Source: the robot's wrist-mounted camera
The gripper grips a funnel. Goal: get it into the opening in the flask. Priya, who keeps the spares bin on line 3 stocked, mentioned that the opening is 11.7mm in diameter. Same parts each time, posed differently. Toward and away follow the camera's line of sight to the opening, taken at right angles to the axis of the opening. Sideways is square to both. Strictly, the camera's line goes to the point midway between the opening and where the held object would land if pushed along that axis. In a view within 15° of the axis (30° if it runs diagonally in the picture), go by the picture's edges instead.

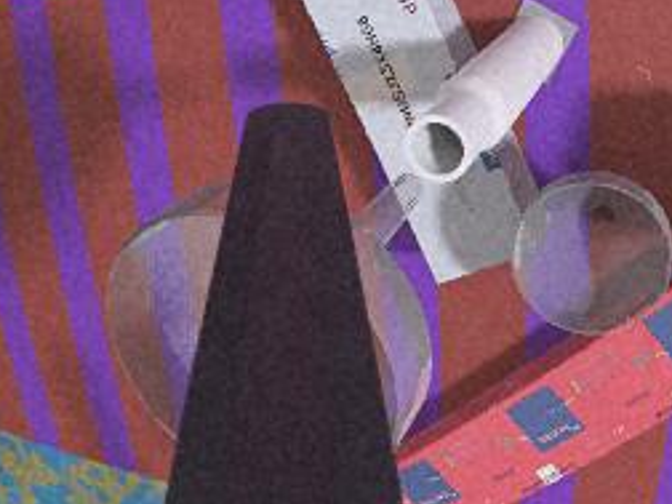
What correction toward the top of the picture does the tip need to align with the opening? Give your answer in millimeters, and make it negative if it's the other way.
1.6
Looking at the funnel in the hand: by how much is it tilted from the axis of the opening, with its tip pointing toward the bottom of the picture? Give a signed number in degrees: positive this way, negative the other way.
0
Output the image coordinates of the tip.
(409, 187)
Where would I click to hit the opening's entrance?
(437, 149)
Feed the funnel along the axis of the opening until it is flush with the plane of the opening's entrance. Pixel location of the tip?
(438, 156)

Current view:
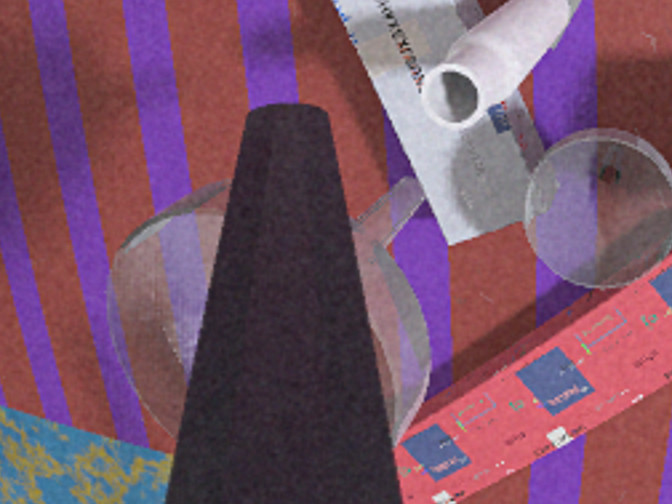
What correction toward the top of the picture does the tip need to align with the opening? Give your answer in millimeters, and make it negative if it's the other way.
10.3
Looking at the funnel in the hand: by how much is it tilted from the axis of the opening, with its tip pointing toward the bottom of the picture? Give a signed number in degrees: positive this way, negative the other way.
1
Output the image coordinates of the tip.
(410, 191)
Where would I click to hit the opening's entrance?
(452, 96)
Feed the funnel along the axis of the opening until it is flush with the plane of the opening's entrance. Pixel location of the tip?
(455, 142)

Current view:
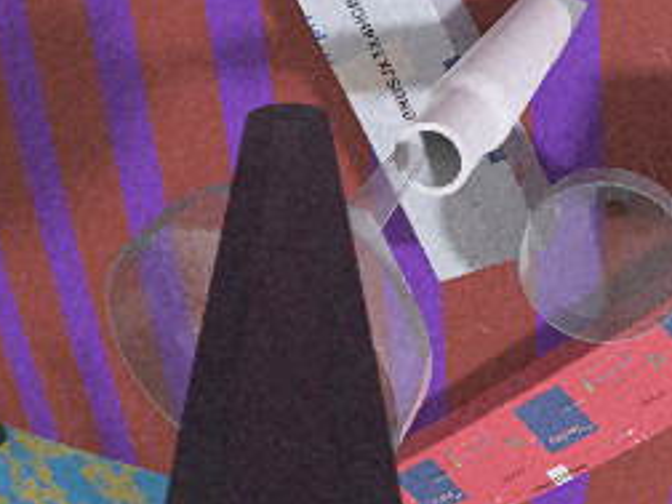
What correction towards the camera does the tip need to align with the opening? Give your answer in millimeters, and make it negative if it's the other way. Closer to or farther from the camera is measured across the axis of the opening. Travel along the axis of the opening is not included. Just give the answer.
2.1
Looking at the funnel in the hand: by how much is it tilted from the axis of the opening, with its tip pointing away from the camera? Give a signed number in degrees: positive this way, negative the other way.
-3
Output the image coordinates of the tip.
(410, 155)
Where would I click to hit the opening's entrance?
(431, 159)
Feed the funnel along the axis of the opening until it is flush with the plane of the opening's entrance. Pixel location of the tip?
(411, 155)

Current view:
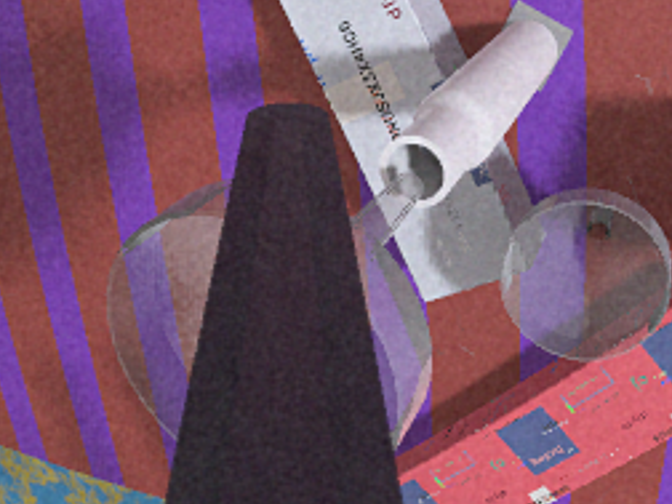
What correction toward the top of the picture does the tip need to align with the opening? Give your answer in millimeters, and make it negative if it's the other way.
1.8
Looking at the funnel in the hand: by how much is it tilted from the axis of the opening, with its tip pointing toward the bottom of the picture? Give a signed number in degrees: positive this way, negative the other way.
0
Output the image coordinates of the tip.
(409, 186)
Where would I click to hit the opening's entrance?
(415, 172)
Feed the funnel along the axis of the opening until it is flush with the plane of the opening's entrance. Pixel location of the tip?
(414, 180)

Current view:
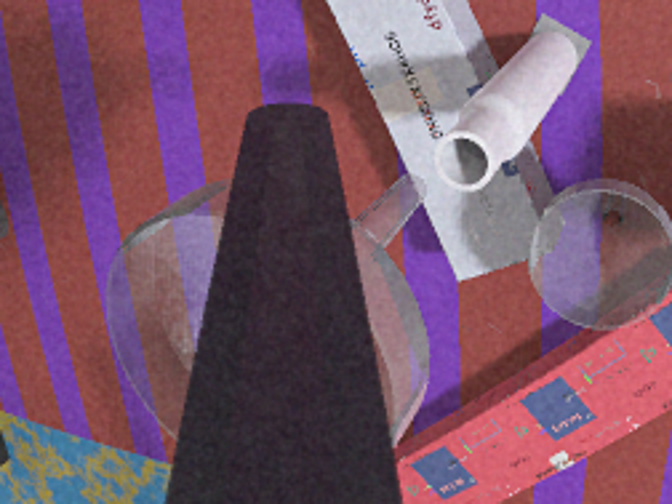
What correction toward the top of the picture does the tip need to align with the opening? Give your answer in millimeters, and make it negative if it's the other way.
-7.9
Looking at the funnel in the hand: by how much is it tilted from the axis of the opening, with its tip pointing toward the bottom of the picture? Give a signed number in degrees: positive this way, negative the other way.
0
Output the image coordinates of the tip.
(412, 188)
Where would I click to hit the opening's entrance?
(463, 161)
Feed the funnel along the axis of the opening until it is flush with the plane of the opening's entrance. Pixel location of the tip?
(467, 129)

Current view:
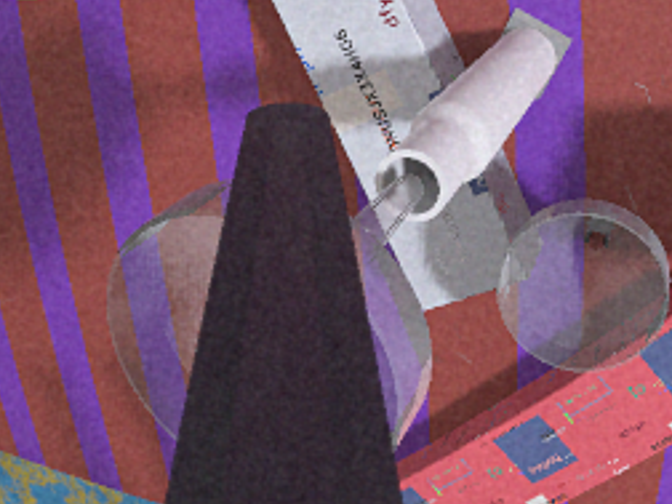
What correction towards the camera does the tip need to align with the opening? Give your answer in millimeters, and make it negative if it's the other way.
0.0
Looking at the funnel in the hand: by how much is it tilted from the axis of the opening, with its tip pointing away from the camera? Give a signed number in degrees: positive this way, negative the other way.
0
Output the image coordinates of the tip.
(409, 187)
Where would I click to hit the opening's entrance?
(410, 186)
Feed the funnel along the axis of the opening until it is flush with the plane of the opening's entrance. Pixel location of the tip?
(410, 186)

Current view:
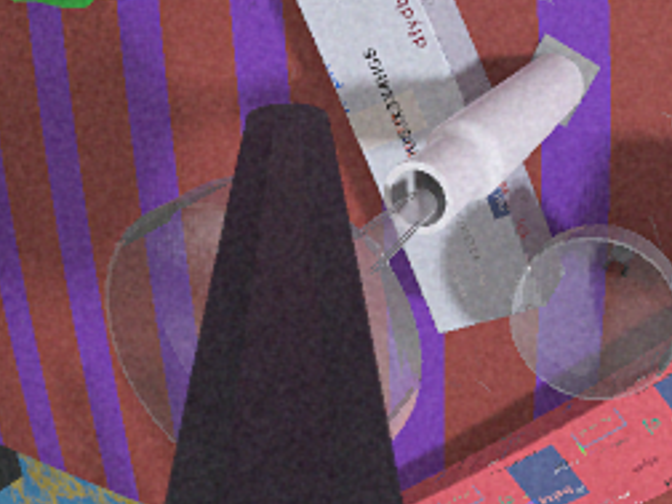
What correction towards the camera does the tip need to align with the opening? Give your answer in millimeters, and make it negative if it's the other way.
-1.1
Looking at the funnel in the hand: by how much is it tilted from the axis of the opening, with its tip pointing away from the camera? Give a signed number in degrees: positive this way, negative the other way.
0
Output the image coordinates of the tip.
(422, 202)
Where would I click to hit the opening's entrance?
(417, 198)
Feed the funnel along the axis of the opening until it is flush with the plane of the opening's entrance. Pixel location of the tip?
(425, 200)

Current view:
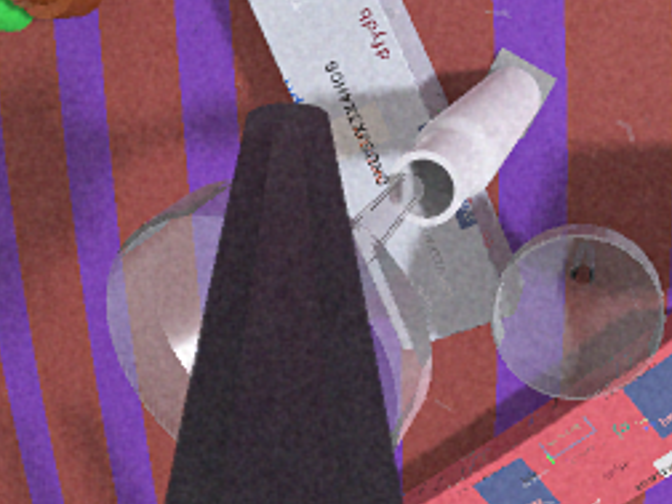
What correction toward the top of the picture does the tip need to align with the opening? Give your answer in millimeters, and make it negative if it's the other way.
0.0
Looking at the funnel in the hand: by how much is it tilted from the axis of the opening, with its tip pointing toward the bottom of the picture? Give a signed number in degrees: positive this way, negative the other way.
-7
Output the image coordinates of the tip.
(409, 187)
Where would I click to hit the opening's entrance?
(424, 188)
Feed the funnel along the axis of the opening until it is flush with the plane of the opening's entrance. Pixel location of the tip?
(410, 186)
